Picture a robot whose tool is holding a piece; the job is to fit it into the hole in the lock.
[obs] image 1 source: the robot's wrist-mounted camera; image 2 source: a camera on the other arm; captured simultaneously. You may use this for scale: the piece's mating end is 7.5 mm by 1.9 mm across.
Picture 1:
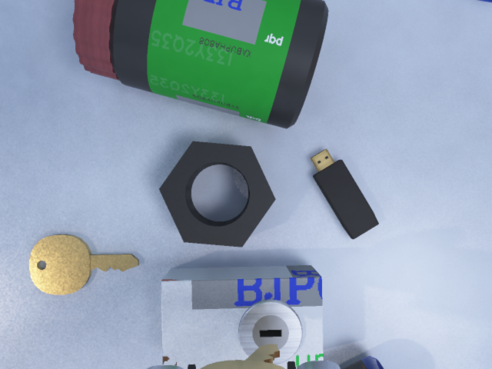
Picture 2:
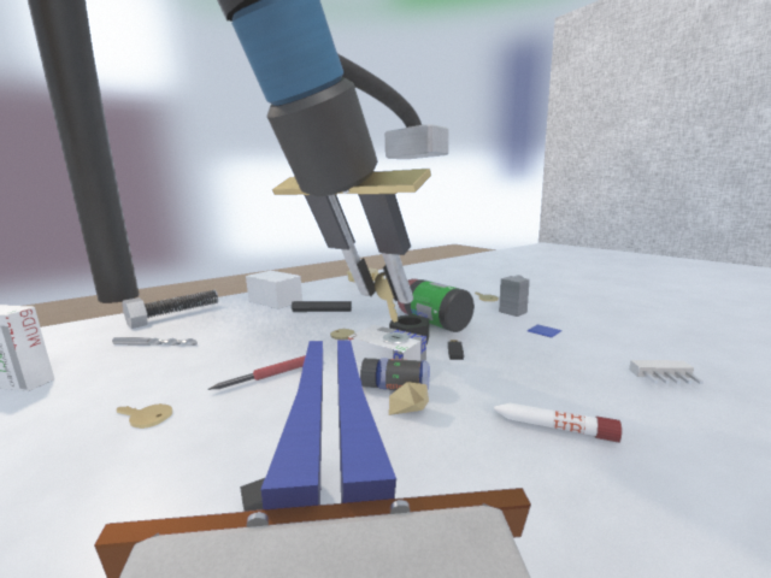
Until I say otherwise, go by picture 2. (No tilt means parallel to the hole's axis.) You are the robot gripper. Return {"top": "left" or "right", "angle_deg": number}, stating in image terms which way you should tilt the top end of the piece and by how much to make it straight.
{"top": "right", "angle_deg": 13}
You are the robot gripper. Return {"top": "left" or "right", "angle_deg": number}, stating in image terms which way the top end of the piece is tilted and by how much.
{"top": "left", "angle_deg": 13}
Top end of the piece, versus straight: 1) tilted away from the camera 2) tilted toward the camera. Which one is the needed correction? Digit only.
2
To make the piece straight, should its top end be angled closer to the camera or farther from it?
It should be angled closer to the camera.
